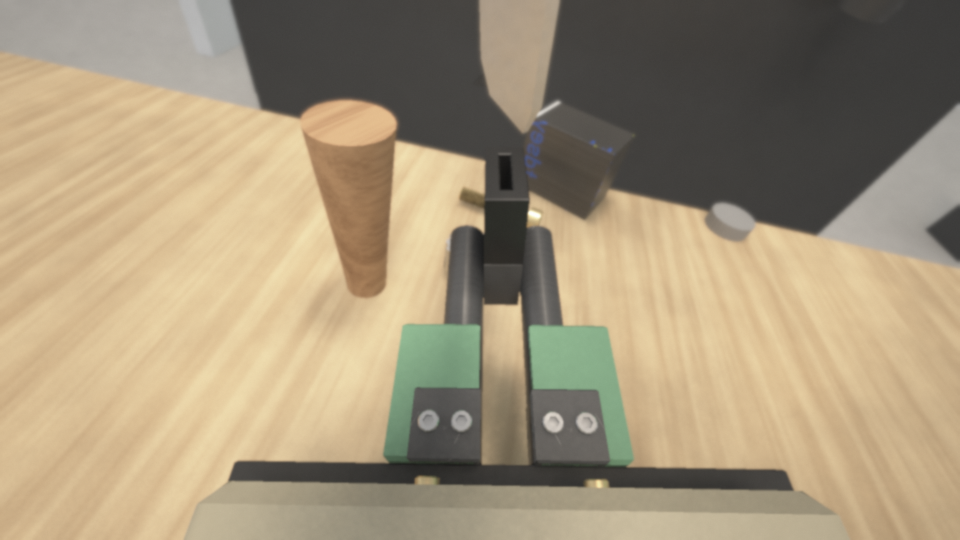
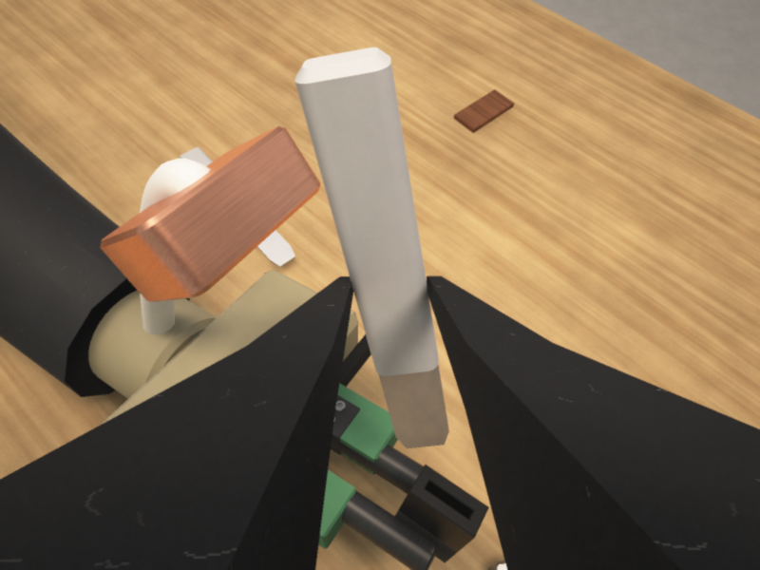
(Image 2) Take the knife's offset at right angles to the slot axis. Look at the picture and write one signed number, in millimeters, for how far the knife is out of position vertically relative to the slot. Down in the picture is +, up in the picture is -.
-9.7 mm
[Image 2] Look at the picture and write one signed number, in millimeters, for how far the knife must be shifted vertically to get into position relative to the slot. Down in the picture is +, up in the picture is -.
+9.7 mm
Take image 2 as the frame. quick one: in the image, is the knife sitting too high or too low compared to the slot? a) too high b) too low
a
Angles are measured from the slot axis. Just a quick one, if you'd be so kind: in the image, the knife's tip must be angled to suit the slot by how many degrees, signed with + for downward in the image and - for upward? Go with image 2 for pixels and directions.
-12°
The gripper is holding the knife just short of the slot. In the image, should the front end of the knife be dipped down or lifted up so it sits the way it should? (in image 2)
up
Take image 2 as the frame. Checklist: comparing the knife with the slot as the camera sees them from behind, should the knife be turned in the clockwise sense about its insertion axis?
Yes
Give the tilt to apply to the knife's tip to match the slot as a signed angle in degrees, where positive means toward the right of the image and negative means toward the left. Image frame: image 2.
-18°
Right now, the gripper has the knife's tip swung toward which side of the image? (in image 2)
Right
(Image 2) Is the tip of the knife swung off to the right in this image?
Yes.
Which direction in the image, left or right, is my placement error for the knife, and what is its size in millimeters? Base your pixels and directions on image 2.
Left, 13.4 mm
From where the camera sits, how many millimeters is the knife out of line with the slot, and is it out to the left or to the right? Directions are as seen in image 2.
13.4 mm, to the left
